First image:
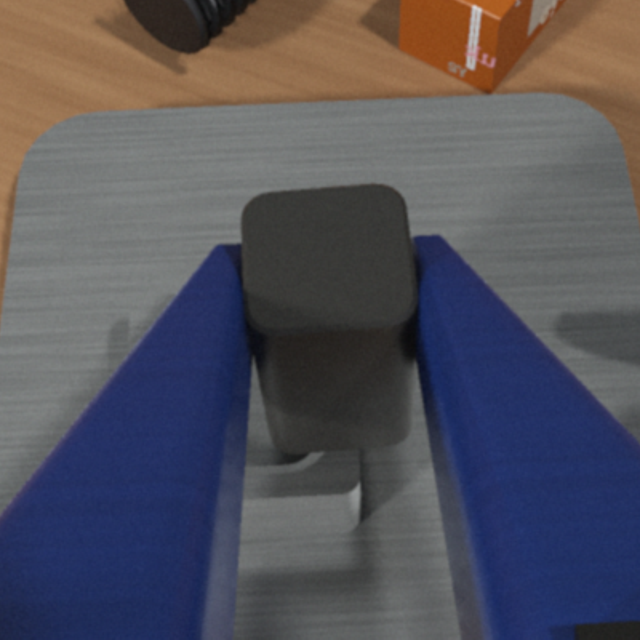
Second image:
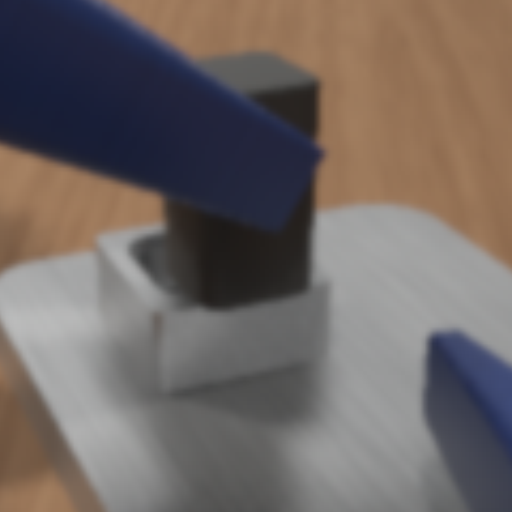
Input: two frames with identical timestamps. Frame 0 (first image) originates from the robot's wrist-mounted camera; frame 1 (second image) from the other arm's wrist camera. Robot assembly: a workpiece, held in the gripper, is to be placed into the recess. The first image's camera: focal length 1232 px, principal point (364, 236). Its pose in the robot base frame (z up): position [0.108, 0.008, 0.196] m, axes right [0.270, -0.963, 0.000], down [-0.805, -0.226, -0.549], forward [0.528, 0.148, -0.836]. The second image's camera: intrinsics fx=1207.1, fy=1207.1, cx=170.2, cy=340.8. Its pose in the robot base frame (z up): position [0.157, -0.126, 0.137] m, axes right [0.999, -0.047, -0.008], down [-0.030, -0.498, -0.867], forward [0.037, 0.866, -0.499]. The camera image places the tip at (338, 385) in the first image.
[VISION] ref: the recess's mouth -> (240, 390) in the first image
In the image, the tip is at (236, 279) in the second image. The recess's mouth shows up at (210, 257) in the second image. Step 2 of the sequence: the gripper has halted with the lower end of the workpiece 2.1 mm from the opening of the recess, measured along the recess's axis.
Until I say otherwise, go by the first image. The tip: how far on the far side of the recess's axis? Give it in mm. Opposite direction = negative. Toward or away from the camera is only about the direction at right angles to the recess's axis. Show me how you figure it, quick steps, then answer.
The first image: tip at (338, 385), recess at (240, 390)
The second image: tip at (236, 279), recess at (210, 257)
Let g be the gap along the axis, d the offset away from the first image's camera, and s the offset to the right in the first image
s ≈ 12.2 mm
In the first image it looks -1.9 mm out along the axis: 0.45 g + 0.89 d - 0.08 s = -1.9
In the second image it looks -3.3 mm out along the axis: 0.9 g + 0.21 d - 0.39 s = -3.3
Solving: g = 2.1 mm, d = -2.1 mm
So: -2.1
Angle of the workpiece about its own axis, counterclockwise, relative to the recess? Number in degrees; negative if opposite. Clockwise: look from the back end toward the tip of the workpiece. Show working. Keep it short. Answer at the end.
Across its tip, its midline runs from (271, 391) to (404, 380)
Matched to the recess, that would run from (271, 389) to (404, 382)
So it's rolled about 2° counterclockwise
So: 2
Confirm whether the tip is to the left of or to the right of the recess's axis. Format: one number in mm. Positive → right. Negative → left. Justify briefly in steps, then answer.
Tip at (338, 385), recess at (240, 390)
Gap along the axis ≈ 2.1 mm
Pushed straight in, it lands at (338, 393)
Its miss has a component of 97.0 px right
Scale that way ≈ 7.97 px/mm
Offset = 97.0 / 7.97 = 12.2 mm
So: 12.2
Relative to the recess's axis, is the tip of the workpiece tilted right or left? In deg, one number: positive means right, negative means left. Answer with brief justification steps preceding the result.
Tip at (338, 385)
30 mm back along its center line: (327, 257)
If it were straight, that would be at (332, 256)
The difference has a component of 5.4 px left
At about 9.61 px/mm, that's 5.4 / 9.61 = 0.6 mm
Its back end leans asin(0.6 / 30) = 1° that way, so its tip points right
So: 1
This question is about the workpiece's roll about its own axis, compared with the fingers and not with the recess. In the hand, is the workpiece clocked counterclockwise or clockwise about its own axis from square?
Counterclockwise
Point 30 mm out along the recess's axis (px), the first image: (216, 263)
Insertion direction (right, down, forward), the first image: [0.00, 0.55, 0.84]
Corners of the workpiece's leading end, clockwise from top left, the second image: (161, 267), (262, 247), (315, 292), (208, 315)
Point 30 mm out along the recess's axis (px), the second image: (212, 66)
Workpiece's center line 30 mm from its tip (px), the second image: (239, 77)
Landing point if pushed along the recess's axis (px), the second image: (236, 292)
